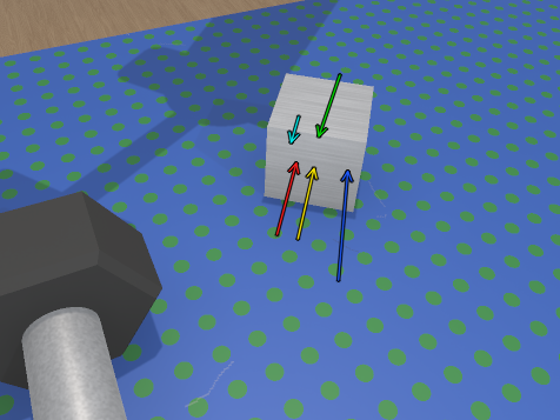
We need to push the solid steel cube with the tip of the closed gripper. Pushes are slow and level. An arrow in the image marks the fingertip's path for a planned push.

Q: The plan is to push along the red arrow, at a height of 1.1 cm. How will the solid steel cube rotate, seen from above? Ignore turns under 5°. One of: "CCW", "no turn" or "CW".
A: CW

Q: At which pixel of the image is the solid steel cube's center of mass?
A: (319, 141)

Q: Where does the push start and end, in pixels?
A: From (276, 234) to (296, 163)
